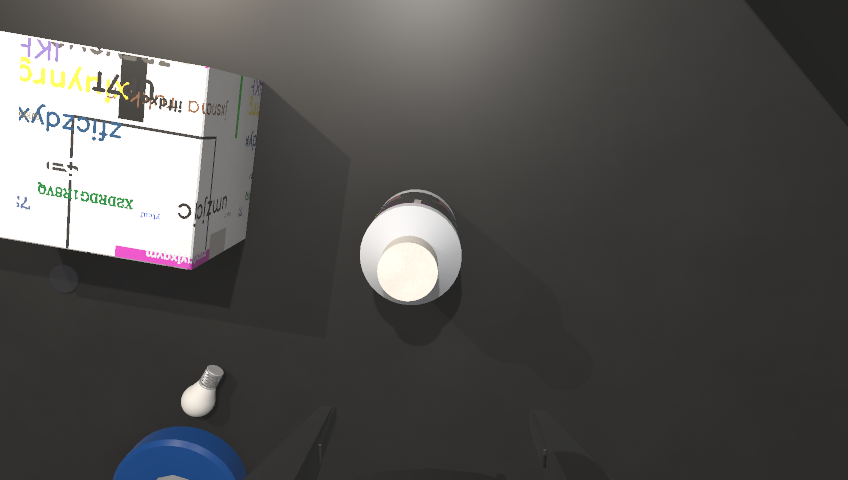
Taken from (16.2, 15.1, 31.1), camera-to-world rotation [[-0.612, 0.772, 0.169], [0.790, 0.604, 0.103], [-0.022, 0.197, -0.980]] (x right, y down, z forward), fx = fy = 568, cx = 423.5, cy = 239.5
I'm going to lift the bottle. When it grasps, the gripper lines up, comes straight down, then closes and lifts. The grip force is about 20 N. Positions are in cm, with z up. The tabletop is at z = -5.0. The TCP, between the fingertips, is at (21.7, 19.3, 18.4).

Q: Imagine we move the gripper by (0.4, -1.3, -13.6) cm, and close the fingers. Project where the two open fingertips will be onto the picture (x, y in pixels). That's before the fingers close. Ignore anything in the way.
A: (358, 263) and (457, 264)

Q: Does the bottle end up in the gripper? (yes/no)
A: yes

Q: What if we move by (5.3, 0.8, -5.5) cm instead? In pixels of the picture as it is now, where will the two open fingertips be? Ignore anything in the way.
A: (294, 456) and (426, 459)

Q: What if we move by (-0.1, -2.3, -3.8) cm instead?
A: (299, 305) and (453, 308)
